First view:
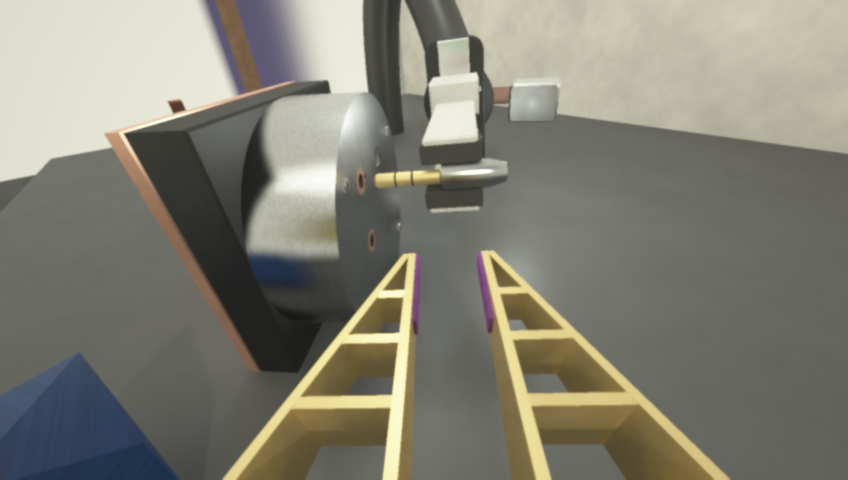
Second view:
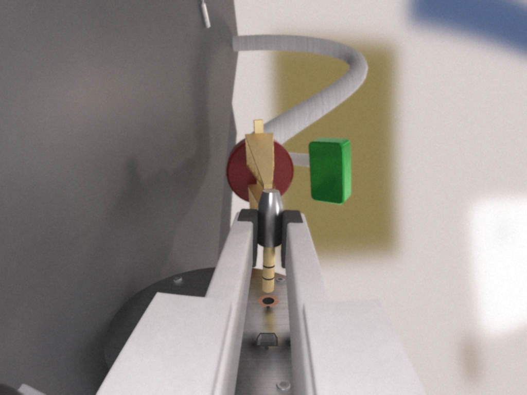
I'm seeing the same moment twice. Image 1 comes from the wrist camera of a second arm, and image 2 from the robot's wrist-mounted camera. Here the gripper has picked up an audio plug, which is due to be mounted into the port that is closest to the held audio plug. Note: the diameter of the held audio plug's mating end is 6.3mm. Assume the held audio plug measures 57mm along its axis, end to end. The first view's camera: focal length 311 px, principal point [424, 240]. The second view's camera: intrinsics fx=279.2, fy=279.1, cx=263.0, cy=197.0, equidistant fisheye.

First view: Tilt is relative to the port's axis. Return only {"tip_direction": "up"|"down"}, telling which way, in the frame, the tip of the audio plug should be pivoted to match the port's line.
{"tip_direction": "up"}
